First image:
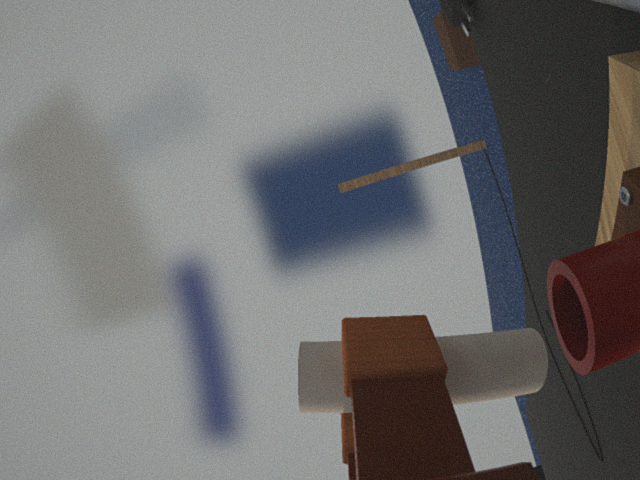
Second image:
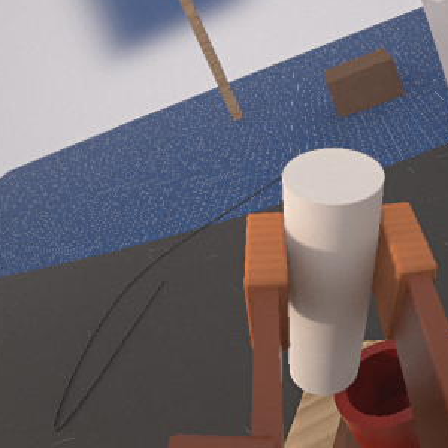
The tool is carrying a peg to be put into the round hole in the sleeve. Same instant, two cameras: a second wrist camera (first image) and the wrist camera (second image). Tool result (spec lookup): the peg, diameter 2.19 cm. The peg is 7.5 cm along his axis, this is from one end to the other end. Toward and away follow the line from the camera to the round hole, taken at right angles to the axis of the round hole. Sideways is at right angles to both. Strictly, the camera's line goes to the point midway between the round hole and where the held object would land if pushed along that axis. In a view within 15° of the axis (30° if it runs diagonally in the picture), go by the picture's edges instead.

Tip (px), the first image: (530, 360)
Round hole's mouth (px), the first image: (568, 317)
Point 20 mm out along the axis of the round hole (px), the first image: (509, 337)
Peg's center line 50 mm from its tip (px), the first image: (384, 375)
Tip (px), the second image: (324, 366)
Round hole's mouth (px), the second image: (386, 381)
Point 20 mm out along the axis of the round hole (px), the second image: (371, 346)
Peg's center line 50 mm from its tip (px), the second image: (330, 258)
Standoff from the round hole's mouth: 1.2 cm
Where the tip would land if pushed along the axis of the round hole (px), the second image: (335, 386)
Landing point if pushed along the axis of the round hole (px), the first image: (562, 349)
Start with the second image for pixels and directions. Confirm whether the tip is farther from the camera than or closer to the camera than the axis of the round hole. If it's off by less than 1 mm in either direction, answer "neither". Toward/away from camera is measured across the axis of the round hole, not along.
Farther
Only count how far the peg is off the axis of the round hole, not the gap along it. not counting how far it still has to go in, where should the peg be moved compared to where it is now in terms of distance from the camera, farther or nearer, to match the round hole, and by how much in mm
nearer, 8 mm
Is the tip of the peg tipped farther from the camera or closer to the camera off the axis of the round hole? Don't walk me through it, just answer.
Farther
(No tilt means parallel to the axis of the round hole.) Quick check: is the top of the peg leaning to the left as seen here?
No.
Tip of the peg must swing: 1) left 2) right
2
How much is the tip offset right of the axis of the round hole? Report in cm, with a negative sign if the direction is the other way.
-1.6
